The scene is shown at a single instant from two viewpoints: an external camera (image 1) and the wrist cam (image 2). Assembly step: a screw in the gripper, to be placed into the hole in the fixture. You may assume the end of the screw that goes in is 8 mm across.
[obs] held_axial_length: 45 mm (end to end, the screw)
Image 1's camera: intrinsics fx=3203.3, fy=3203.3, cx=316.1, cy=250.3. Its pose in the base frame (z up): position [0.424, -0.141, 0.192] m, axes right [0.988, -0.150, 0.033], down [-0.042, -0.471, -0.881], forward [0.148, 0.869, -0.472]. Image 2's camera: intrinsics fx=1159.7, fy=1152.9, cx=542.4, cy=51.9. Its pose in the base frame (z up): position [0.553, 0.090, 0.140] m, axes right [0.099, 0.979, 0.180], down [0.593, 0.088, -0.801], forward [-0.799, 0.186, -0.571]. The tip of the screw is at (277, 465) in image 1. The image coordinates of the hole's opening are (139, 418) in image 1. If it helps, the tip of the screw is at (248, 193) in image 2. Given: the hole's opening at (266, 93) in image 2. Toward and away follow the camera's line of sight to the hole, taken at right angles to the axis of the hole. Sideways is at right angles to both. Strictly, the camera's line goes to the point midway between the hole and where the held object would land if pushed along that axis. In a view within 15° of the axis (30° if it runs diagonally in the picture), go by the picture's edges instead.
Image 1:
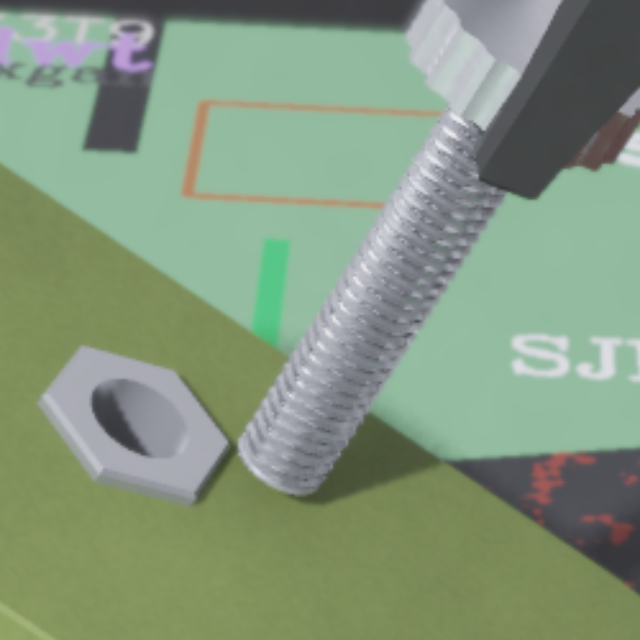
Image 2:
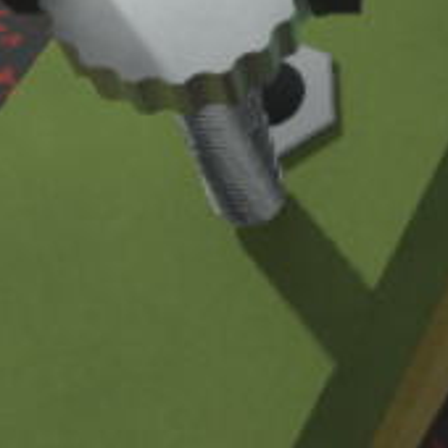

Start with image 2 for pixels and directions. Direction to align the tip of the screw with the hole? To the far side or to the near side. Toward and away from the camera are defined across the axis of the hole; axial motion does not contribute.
far side
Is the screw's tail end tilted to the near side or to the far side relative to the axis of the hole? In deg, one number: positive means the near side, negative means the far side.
+3
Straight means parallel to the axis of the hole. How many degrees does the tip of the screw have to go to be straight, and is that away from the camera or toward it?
3°, toward the camera
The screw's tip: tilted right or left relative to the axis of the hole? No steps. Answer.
left
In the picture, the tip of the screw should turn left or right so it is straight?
right
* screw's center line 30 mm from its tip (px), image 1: (452, 189)
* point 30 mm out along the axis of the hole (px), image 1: (309, 156)
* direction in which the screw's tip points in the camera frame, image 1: [-0.47, 0.76, 0.46]
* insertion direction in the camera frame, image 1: [-0.47, 0.70, 0.54]
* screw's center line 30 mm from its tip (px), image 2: (205, 65)
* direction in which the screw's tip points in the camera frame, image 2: [-0.10, 0.48, 0.87]
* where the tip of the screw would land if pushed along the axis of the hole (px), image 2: (249, 195)
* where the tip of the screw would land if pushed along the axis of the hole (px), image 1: (275, 469)
